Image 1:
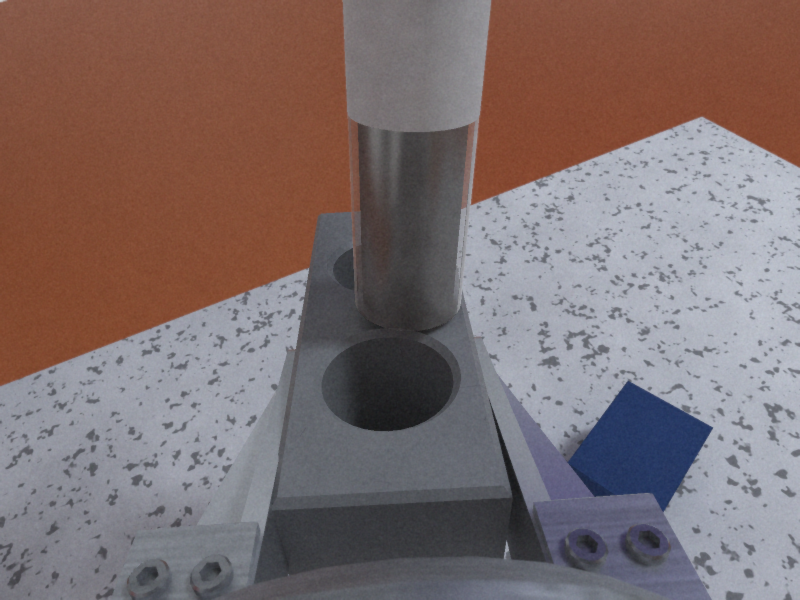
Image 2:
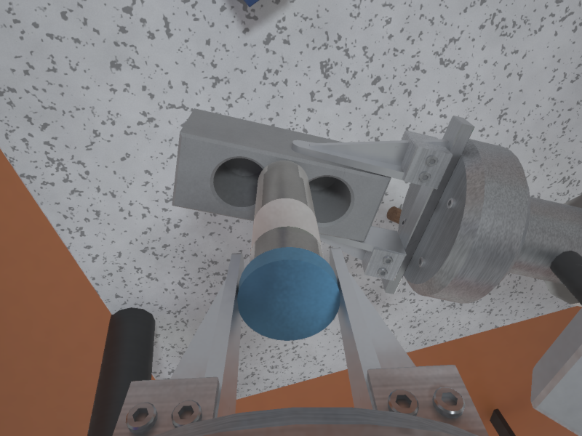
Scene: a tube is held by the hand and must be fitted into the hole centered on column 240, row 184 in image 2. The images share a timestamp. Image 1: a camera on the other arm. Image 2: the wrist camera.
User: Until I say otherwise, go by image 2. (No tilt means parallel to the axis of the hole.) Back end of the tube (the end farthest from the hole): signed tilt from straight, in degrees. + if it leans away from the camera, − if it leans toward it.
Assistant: -3.2°
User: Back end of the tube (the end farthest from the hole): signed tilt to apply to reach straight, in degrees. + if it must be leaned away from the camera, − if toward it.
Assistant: 3.2°
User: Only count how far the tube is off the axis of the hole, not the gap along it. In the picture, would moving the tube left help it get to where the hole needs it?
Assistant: Yes
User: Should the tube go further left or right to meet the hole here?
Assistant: left
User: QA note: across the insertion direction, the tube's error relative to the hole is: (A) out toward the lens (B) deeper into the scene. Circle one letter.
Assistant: A
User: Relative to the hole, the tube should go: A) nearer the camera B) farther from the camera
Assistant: B
